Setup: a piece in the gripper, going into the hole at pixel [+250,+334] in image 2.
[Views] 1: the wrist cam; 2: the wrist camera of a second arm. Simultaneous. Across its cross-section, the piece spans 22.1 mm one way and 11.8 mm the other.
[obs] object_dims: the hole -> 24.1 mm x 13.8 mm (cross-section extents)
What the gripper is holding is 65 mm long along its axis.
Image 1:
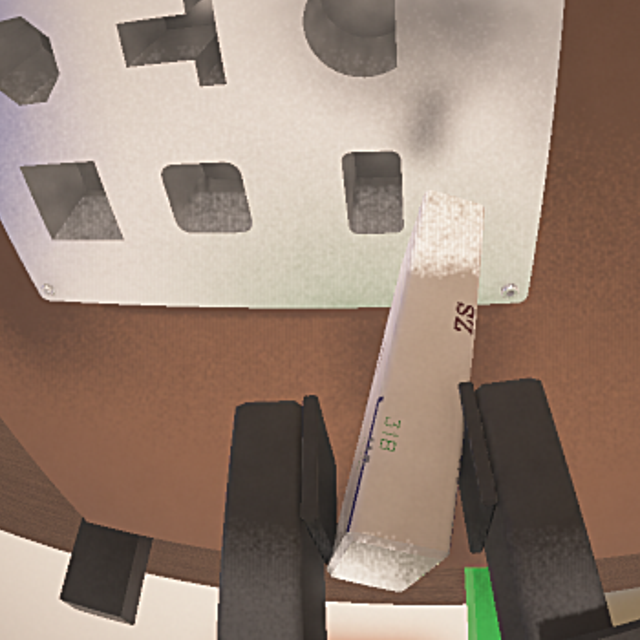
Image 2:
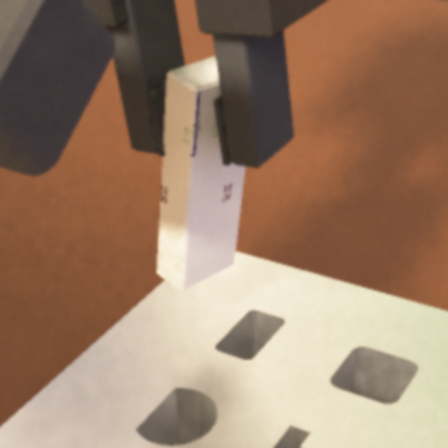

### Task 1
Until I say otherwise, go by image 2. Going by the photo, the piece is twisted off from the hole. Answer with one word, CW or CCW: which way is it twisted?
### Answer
CW
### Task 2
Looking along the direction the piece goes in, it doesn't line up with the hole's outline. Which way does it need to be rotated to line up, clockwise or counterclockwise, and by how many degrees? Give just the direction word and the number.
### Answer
counterclockwise 15.1
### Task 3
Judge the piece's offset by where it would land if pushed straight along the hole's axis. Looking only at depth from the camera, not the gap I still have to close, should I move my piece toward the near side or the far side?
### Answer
Toward the near side.
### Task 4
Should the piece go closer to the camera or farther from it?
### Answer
Closer
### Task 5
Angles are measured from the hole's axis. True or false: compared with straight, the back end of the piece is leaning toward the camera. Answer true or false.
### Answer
true
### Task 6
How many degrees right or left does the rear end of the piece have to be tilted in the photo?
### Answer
7.9° left.
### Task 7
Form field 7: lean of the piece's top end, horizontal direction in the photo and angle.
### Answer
Right, 7.9°
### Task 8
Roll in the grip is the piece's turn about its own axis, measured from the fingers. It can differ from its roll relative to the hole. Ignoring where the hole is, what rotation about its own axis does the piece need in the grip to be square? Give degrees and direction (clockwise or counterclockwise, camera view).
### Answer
15.0° counterclockwise
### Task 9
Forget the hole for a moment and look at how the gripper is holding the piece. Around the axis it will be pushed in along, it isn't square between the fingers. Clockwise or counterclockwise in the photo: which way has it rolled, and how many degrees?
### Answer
clockwise, 15.0 degrees
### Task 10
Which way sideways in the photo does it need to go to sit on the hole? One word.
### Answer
right
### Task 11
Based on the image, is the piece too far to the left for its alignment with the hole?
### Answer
Yes
